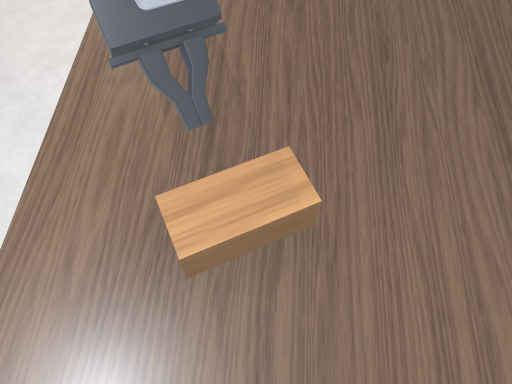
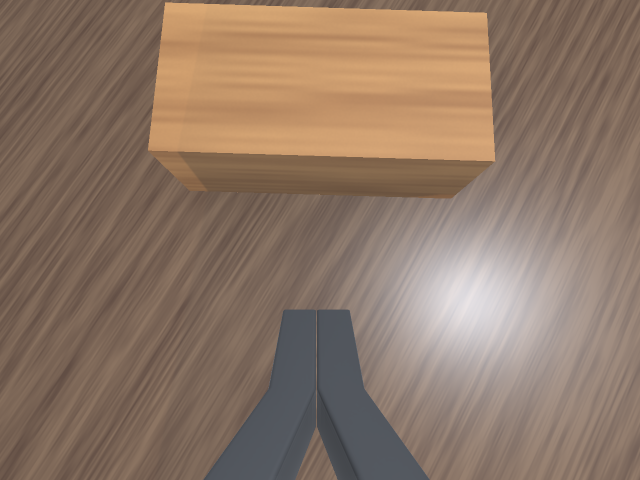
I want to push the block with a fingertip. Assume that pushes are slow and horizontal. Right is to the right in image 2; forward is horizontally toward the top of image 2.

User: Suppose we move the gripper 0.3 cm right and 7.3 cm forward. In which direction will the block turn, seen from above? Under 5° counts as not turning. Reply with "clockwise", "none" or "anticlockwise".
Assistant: none

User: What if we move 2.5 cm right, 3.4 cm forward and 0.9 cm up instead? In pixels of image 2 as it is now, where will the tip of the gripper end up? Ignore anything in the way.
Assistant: (401, 215)
